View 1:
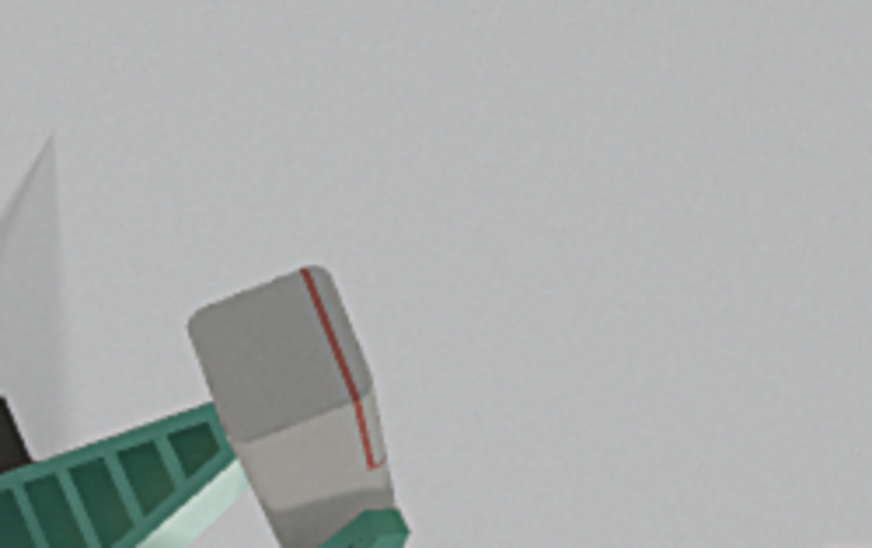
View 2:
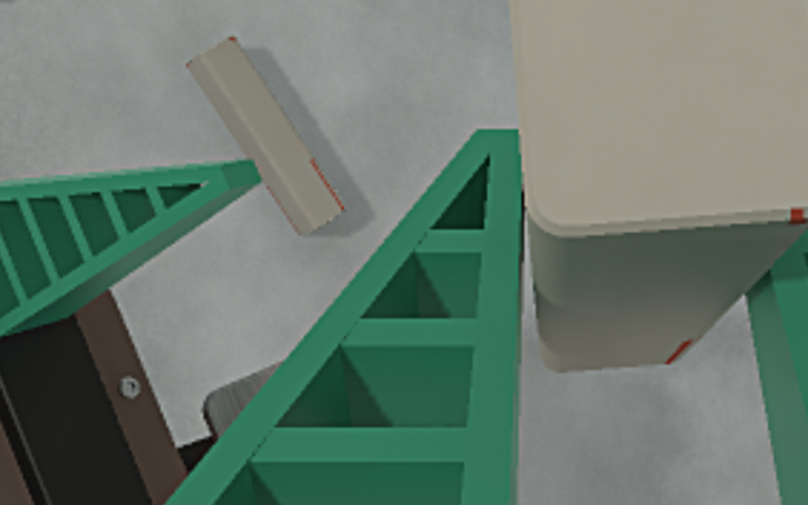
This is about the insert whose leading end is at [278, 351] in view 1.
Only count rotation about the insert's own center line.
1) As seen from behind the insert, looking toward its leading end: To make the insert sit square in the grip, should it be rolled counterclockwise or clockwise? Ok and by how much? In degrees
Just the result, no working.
Clockwise, 5°
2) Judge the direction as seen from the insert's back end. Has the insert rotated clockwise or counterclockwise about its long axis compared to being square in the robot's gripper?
Counterclockwise
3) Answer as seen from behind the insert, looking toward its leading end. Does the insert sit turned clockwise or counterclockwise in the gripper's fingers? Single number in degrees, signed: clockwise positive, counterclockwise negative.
-5
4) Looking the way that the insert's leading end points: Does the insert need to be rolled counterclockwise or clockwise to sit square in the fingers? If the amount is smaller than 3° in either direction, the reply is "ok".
Clockwise
